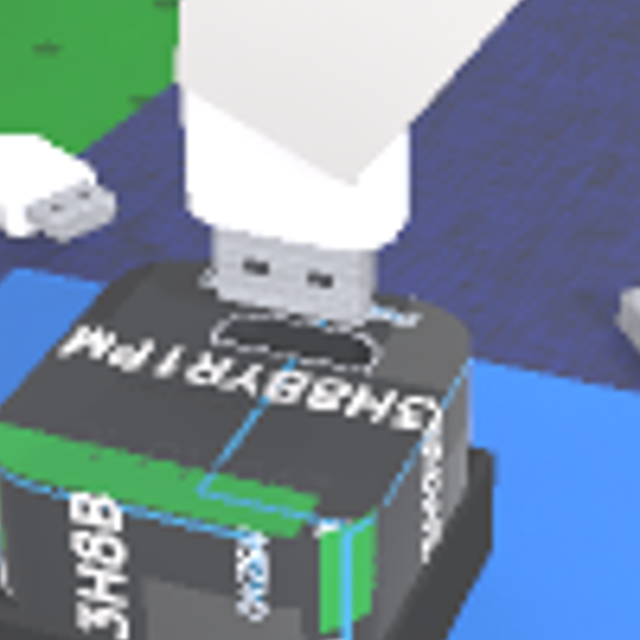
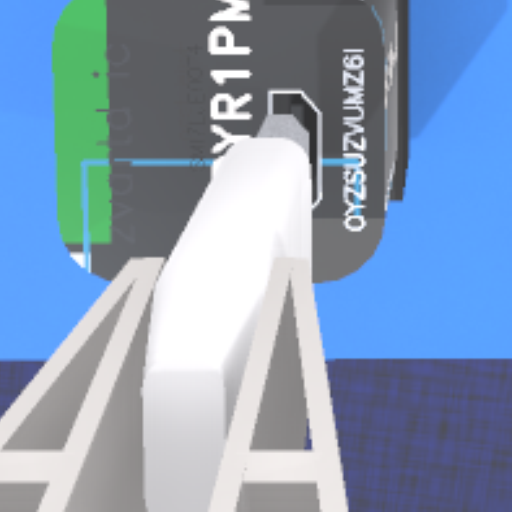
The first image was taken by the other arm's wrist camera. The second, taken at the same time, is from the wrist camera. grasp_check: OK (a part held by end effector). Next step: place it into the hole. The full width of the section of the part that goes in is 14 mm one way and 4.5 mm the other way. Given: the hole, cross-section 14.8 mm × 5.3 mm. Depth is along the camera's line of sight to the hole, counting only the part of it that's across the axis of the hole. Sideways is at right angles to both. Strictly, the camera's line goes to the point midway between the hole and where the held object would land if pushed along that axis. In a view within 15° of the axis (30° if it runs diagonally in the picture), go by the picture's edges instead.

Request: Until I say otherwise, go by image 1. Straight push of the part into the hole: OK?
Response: Yes. It's lined up and straight, so slide it straight in.
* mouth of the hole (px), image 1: [299, 339]
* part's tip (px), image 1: [298, 301]
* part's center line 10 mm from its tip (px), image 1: [296, 205]
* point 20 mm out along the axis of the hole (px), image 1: [295, 146]
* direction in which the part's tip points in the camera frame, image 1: [0.01, 0.85, 0.52]
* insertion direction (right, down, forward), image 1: [0.01, 0.85, 0.52]
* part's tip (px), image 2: [289, 175]
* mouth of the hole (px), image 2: [295, 155]
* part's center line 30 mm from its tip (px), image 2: [196, 412]
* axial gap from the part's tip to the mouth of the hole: 4.0 mm
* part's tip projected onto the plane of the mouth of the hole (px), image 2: [297, 154]
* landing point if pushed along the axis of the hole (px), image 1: [298, 338]
